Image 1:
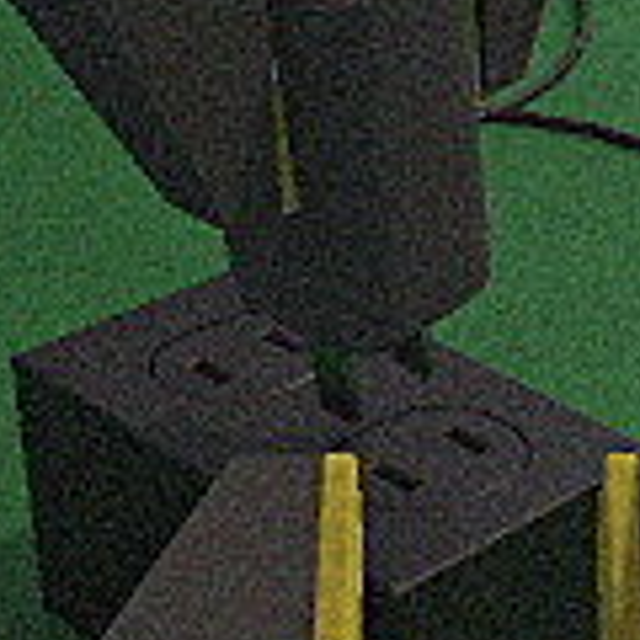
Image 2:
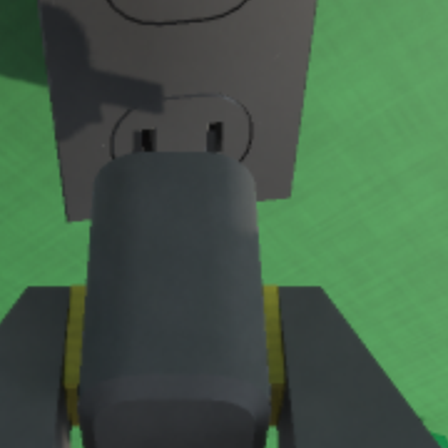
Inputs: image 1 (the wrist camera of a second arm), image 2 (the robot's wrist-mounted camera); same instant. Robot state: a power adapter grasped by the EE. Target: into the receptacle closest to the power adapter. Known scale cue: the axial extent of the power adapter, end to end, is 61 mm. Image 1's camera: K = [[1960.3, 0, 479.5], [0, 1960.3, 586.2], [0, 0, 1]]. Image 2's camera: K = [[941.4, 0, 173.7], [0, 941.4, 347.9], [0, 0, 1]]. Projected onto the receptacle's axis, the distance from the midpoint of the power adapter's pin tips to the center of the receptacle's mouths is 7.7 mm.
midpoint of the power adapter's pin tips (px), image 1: (377, 392)

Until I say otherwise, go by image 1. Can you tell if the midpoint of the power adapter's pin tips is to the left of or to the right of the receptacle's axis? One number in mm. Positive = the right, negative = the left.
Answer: -6.5

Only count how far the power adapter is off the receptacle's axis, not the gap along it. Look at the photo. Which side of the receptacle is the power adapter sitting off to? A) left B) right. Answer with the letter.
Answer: A
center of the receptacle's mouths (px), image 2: (181, 142)
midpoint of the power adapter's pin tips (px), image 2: (174, 143)
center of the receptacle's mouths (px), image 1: (429, 457)
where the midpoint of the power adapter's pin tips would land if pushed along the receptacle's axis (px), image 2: (167, 115)

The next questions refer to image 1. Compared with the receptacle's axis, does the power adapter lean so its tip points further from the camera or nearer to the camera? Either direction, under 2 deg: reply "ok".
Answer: further
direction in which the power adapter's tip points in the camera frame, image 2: [0.00, -0.81, 0.58]

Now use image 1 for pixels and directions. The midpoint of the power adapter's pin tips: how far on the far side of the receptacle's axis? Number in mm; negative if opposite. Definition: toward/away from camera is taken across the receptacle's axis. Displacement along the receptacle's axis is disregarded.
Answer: 3.1

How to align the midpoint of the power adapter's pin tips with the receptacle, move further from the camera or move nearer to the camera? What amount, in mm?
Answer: 3.1 mm nearer
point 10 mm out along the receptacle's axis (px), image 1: (430, 388)
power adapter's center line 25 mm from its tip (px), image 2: (174, 249)
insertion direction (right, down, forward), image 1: [-0.02, 0.81, 0.58]
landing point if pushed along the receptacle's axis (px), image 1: (378, 444)

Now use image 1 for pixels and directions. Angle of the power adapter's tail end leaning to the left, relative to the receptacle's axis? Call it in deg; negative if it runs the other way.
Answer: 6
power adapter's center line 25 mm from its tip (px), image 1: (354, 221)
